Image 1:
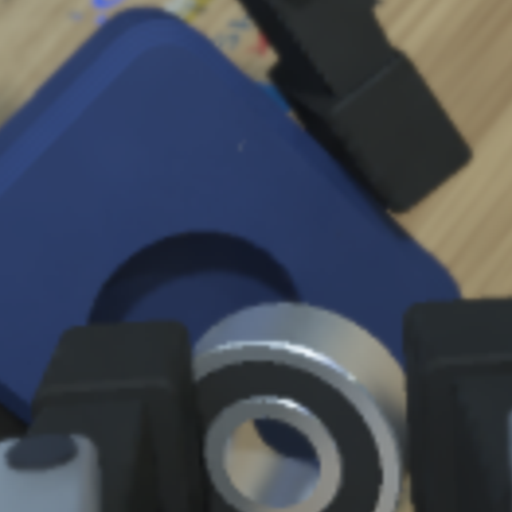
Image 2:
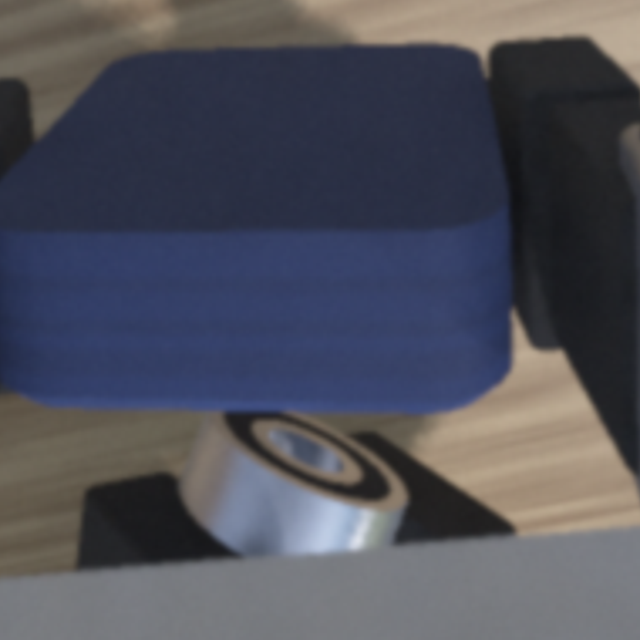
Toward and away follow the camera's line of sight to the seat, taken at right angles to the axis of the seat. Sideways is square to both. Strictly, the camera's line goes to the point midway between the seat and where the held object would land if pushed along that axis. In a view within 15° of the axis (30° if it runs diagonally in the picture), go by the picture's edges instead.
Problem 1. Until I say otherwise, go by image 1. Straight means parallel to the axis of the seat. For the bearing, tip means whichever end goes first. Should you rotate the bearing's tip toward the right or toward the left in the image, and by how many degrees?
Toward the left, 28°
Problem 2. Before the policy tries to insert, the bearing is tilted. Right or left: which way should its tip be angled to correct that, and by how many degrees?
Left, 28 degrees
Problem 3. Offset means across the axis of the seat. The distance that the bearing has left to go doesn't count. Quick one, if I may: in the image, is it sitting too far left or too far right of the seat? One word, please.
right
